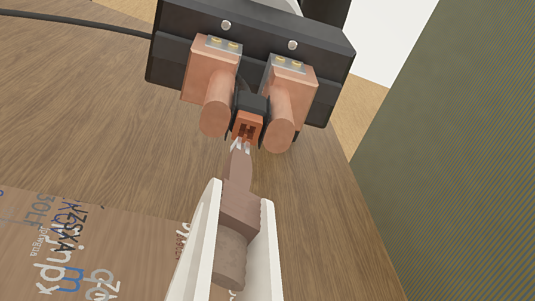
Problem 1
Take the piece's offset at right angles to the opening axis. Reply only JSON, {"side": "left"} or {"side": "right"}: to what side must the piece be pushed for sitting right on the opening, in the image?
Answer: {"side": "right"}

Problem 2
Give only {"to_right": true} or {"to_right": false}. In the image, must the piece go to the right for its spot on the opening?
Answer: {"to_right": true}

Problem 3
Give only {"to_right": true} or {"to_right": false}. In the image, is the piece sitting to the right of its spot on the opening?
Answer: {"to_right": false}

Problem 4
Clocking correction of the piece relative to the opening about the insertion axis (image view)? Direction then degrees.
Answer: CCW 17 deg

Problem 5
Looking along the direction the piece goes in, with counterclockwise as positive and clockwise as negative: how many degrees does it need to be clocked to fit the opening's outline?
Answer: 17°
